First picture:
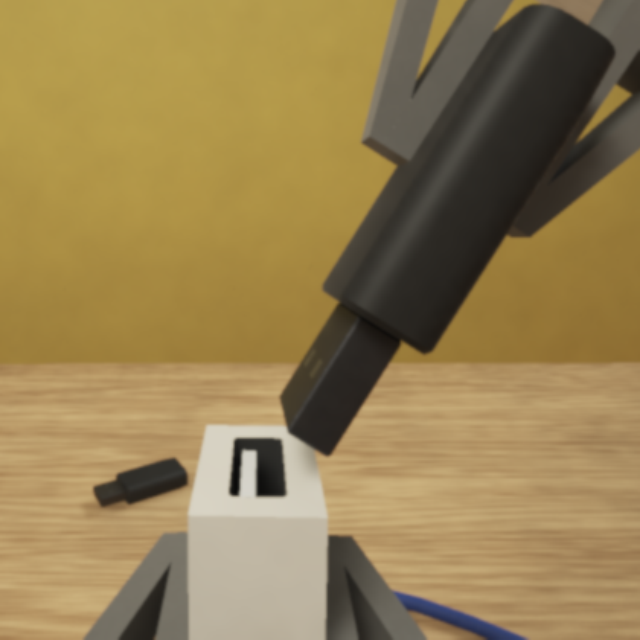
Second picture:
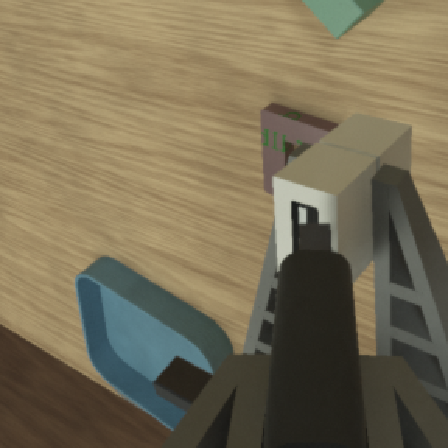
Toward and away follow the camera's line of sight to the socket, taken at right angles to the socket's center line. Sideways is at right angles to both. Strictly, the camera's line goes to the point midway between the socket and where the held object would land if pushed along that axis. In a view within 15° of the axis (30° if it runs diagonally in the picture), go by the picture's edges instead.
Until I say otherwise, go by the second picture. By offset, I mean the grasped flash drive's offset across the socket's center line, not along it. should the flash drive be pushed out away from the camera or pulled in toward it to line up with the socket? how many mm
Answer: pushed out away from the camera, 3 mm
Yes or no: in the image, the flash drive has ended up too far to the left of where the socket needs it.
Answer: No
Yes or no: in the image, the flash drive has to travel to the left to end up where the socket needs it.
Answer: Yes
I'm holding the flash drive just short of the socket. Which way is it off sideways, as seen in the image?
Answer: Right.
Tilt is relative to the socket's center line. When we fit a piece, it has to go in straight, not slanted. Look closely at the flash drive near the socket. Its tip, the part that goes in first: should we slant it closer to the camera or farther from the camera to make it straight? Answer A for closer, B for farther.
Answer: A
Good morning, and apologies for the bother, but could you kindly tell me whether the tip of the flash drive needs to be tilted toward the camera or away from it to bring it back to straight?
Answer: Toward
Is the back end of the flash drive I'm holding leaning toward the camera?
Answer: Yes.
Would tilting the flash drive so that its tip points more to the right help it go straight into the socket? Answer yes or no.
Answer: yes
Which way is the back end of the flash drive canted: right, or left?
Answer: It's canted right.
